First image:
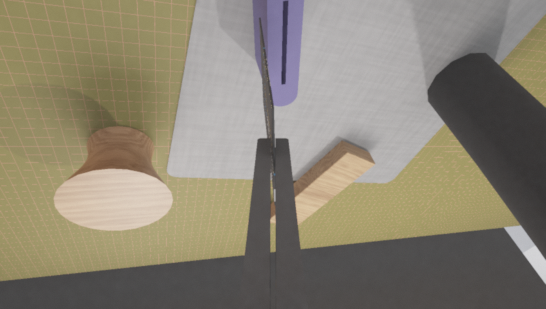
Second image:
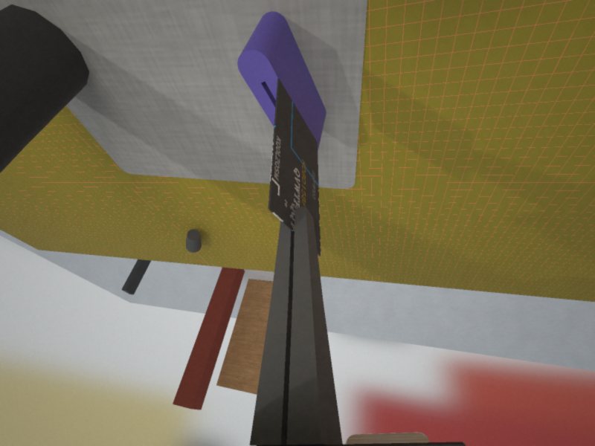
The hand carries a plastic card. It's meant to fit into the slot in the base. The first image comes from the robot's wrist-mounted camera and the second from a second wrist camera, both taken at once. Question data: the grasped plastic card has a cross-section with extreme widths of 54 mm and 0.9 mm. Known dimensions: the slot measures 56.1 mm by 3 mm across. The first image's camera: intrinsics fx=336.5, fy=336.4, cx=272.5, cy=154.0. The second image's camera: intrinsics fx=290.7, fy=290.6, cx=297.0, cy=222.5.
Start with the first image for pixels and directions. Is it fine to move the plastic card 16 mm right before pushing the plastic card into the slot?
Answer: Not yet. Swing the plastic card's back end 5 degrees right and 10 degrees to the far side, pivoting on its tip. Then make that move, and push it straight in.
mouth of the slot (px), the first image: (284, 47)
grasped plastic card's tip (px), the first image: (261, 63)
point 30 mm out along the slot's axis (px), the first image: (297, 76)
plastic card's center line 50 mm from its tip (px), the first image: (267, 112)
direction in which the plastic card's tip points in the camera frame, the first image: [-0.08, -0.67, 0.74]
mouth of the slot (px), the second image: (284, 119)
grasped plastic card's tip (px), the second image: (299, 114)
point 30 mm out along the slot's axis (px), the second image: (274, 150)
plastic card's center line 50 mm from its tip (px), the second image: (299, 177)
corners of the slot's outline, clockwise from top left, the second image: (260, 82), (264, 81), (303, 149), (300, 150)
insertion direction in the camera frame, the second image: [0.19, -0.82, 0.53]
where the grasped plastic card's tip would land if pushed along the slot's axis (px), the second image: (301, 107)
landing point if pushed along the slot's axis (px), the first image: (259, 56)

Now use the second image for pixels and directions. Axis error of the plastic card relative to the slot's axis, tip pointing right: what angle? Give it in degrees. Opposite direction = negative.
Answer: -11

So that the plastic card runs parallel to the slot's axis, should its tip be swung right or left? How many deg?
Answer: right, 11 degrees
